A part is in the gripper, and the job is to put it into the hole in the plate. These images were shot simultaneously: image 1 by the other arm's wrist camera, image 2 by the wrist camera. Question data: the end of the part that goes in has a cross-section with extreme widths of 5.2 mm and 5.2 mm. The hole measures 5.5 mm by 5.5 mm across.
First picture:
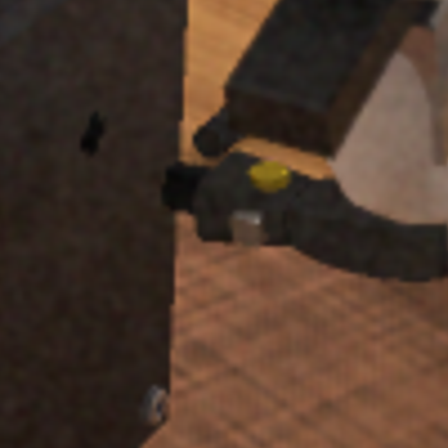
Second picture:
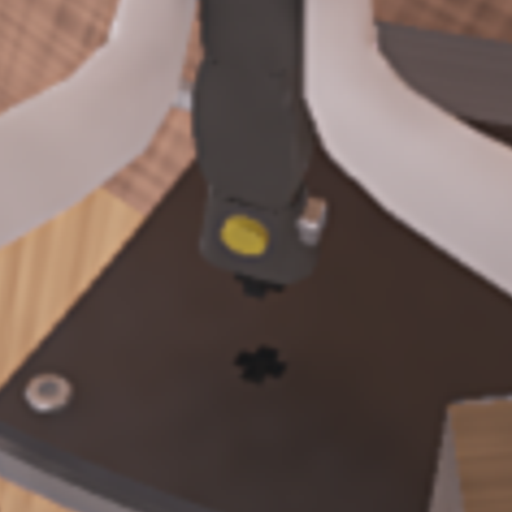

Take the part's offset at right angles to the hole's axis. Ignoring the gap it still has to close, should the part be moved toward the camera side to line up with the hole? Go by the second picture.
Yes
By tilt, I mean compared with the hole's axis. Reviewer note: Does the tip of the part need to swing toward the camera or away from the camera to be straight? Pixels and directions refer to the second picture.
The tip needs to swing 8° toward the camera.
